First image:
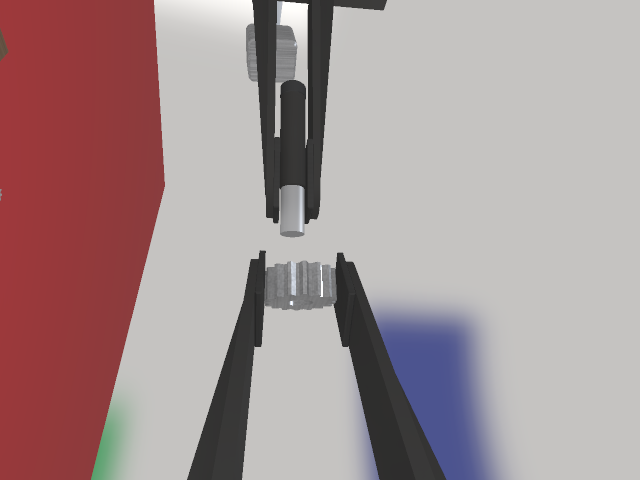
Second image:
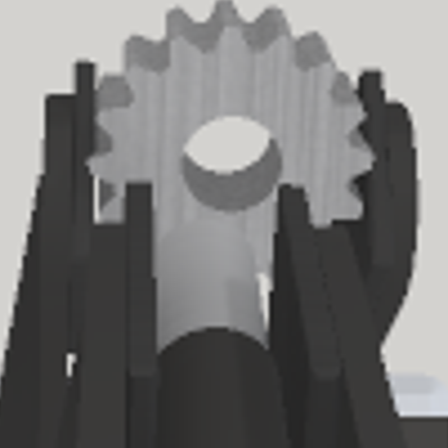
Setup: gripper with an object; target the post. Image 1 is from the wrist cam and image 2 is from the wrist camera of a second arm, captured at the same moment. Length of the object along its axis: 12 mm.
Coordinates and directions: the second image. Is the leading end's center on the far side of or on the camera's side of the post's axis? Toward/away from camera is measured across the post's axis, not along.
camera's side

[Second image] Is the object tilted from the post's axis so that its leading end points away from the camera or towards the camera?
towards

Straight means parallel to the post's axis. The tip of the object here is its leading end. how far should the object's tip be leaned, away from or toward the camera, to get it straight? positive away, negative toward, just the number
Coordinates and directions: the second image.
+7.5°

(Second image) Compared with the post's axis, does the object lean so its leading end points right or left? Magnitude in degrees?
right, 0.8 deg

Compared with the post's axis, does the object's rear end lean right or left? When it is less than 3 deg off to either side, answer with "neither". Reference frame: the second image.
neither

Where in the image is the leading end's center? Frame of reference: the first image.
(299, 272)

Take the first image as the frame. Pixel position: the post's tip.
(292, 234)

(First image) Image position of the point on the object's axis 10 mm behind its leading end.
(300, 298)

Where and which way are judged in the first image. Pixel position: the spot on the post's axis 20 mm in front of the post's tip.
(292, 286)

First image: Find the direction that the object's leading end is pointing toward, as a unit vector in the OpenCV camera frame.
[-0.03, -0.93, 0.37]

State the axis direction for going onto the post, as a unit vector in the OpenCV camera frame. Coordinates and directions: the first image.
[-0.01, -0.97, 0.25]

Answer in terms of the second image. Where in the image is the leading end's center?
(231, 164)

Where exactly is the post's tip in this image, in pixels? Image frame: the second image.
(203, 265)

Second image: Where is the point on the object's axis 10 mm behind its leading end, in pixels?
(226, 133)

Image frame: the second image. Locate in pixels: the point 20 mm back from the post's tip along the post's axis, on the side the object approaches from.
(195, 165)

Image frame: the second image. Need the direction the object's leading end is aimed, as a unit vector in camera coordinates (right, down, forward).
[0.10, 0.28, -0.95]

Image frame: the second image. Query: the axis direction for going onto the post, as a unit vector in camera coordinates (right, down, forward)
[0.10, 0.40, -0.91]

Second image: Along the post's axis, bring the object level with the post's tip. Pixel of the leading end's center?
(240, 235)

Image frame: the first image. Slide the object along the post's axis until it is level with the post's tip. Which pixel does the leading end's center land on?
(299, 236)
